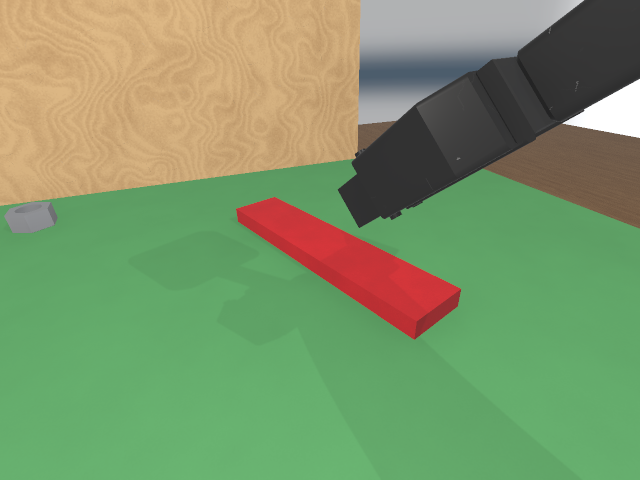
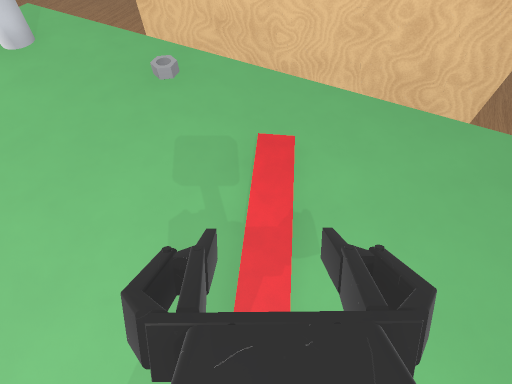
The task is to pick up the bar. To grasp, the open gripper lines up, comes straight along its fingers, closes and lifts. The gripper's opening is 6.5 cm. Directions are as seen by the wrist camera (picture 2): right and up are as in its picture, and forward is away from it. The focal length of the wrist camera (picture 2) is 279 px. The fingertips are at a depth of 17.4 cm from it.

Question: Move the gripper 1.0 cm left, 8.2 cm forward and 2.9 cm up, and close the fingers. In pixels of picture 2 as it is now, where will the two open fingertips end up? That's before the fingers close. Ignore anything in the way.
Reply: (218, 195) and (289, 195)

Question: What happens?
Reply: A finger hits the bar on the way in.

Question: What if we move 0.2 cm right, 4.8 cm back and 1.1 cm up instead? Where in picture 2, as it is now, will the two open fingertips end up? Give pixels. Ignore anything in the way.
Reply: (207, 238) and (350, 237)

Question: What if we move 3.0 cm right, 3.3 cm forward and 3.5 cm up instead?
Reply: (264, 188) and (351, 187)
